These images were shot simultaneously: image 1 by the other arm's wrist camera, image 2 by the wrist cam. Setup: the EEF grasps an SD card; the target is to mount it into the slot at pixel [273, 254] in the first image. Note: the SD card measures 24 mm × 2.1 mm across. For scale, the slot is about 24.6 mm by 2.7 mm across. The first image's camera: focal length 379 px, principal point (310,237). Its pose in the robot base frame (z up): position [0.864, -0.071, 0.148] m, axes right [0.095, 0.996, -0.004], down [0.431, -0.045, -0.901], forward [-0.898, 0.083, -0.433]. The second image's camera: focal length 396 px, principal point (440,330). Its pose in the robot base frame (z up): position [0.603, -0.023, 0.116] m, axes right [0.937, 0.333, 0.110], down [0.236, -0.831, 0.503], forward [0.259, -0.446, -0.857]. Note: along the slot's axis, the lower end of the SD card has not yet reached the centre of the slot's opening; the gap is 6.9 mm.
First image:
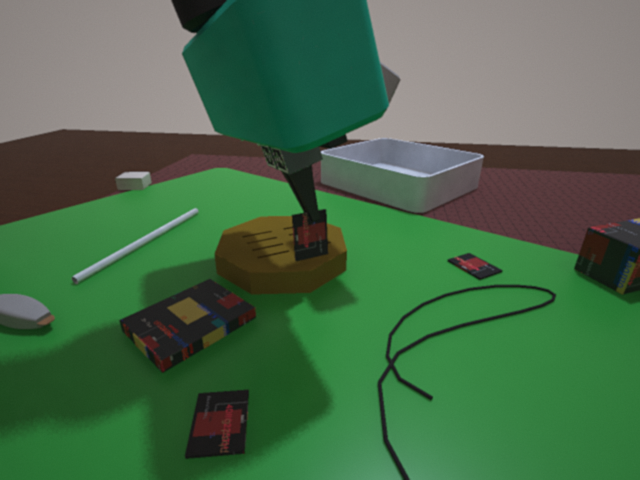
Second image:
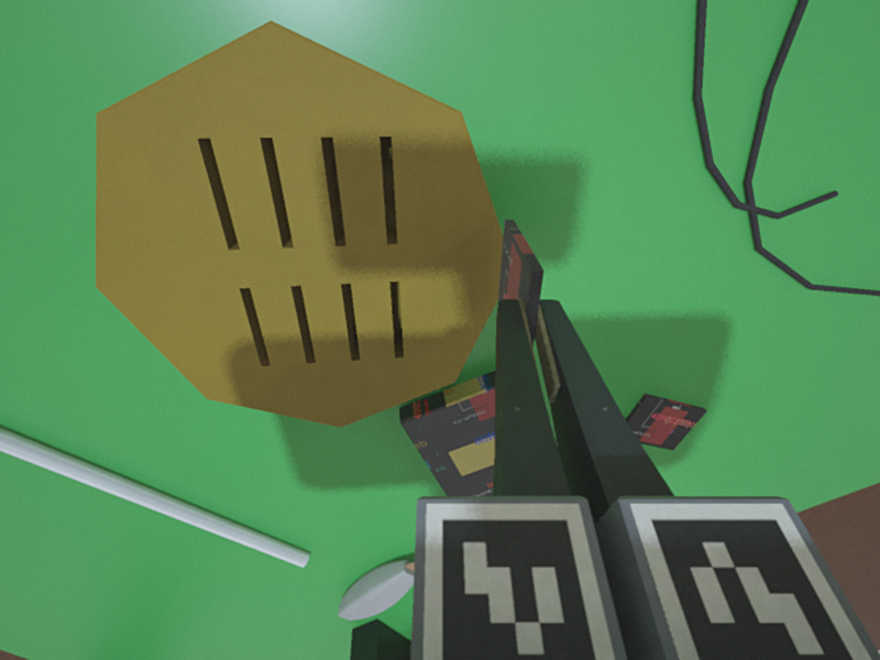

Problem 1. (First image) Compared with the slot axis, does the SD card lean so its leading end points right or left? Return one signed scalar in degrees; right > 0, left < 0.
2
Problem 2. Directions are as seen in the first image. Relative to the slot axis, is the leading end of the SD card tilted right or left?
right
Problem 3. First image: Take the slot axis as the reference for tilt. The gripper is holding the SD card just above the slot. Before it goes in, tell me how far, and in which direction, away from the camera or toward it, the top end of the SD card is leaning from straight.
6 degrees, away from the camera
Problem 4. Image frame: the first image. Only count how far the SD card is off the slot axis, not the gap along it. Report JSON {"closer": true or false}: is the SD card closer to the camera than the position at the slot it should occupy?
{"closer": true}
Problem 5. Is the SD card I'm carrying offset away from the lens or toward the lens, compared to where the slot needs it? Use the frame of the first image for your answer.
It's offset toward the lens.
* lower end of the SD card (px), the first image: (311,257)
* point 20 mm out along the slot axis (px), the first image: (272,229)
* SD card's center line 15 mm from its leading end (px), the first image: (310,236)
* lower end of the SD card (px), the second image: (504,267)
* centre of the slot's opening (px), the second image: (397,321)
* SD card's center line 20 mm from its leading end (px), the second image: (518,303)
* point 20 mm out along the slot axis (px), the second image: (398,362)
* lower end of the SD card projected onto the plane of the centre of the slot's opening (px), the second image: (498,257)
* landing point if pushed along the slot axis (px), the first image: (311,266)
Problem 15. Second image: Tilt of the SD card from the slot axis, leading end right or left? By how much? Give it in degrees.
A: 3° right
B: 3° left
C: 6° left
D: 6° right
D
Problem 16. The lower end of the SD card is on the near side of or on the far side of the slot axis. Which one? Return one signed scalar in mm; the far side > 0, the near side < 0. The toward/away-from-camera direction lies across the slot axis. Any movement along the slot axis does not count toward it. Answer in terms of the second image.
-9.7
